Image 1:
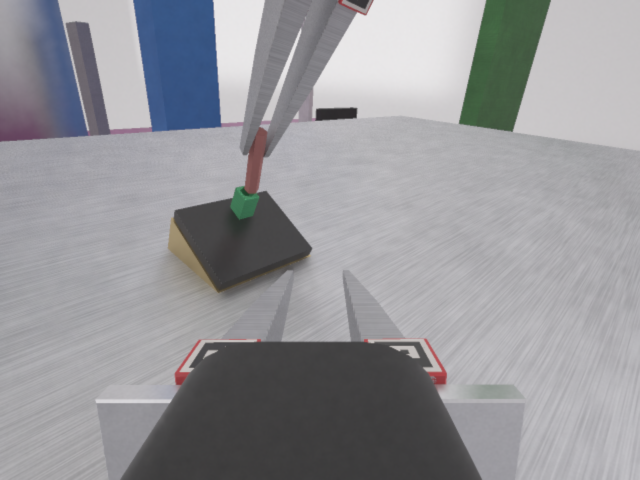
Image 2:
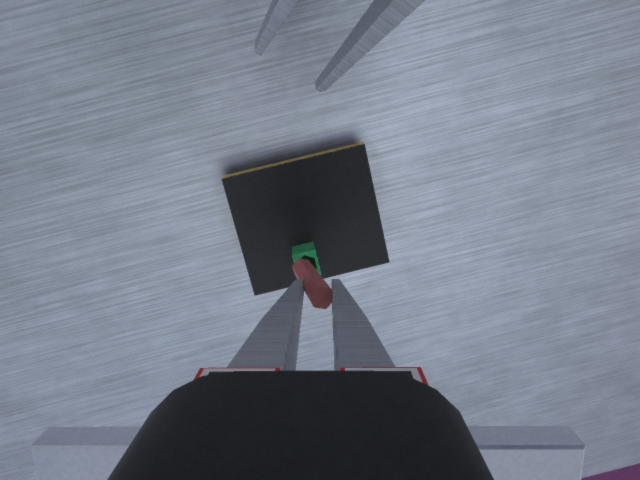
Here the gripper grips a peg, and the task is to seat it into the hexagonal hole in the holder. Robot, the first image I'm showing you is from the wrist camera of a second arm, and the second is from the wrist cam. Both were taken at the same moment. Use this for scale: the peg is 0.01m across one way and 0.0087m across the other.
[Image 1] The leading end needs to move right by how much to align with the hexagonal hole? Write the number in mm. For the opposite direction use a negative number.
-2.0

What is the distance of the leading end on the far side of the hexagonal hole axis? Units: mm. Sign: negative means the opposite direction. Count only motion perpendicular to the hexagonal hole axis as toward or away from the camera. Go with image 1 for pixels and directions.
1.8

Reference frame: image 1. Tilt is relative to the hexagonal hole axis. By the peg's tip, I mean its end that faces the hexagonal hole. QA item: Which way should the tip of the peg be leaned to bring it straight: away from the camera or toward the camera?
The tip should be leaned 4.7° toward the camera.

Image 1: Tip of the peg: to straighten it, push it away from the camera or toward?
Toward

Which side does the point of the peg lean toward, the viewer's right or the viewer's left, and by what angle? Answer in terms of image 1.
The viewer's right, 6.8°

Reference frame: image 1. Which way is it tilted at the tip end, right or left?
right

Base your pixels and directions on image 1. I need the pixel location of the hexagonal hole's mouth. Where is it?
[247, 191]

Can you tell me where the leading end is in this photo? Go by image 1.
[251, 189]

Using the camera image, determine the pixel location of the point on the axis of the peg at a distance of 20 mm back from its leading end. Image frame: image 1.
[254, 167]

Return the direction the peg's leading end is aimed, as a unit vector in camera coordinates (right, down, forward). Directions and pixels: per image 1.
[-0.25, 0.61, 0.75]

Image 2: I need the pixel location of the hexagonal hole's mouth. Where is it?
[306, 265]

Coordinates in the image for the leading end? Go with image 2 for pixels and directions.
[301, 267]

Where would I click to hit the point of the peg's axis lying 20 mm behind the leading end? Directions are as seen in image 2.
[309, 278]

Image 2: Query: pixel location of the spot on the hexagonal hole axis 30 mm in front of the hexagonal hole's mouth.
[309, 283]

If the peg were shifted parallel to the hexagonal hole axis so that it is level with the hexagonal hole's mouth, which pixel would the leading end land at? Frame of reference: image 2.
[301, 266]

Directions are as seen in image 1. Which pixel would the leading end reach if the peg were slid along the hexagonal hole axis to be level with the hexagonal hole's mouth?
[250, 191]
